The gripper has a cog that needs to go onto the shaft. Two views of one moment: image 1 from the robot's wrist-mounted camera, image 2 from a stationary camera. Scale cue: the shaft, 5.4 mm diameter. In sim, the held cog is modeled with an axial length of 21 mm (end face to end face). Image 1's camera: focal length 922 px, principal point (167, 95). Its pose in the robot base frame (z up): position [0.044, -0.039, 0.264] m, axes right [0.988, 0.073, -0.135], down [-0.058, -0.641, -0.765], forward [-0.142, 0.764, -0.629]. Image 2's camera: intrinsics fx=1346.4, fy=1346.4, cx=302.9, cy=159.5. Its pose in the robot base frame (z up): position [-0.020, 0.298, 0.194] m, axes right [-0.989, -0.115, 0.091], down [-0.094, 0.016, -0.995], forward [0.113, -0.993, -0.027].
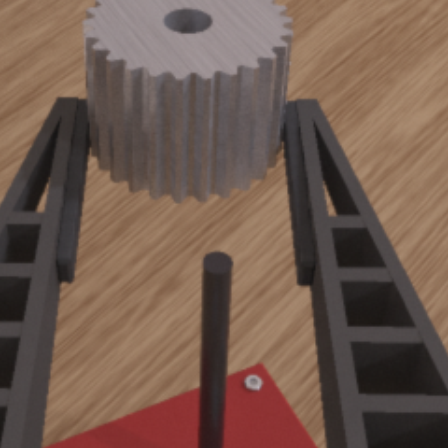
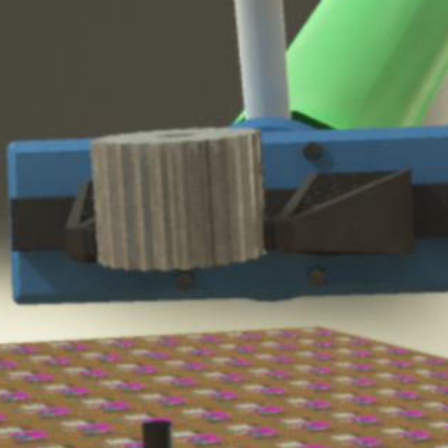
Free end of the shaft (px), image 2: (157, 424)
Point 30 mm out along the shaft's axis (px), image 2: (148, 255)
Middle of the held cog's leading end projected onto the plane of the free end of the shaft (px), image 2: (191, 419)
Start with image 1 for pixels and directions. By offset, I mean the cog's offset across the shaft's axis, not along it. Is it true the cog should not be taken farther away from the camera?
No
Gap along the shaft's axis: 29.5 mm
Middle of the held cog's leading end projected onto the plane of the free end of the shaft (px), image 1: (184, 272)
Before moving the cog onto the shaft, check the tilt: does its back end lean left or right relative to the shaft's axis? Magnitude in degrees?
1° right
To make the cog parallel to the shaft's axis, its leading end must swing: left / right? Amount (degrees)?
1° right
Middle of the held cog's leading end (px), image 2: (183, 255)
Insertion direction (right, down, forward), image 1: [0.01, 0.81, 0.59]
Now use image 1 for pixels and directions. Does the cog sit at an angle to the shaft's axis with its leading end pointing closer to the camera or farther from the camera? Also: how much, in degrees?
1° closer
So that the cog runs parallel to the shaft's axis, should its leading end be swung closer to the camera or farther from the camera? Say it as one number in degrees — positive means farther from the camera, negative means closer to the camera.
1
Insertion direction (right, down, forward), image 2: [0.04, 1.00, 0.08]
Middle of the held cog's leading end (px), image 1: (185, 139)
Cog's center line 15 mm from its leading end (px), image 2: (178, 170)
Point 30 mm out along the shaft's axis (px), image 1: (222, 127)
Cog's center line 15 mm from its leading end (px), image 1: (187, 57)
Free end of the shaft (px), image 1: (217, 262)
